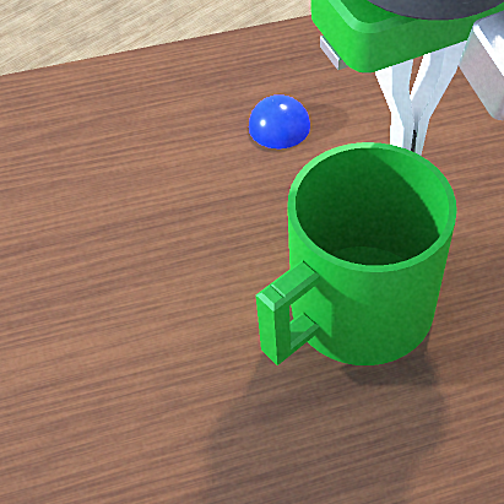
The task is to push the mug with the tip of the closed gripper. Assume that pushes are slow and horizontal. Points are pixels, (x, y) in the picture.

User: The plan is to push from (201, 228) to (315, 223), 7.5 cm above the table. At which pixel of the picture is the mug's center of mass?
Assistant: (357, 271)

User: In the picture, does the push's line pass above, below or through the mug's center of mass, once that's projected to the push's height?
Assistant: Through it

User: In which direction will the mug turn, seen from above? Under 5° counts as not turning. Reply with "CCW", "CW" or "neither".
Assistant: neither
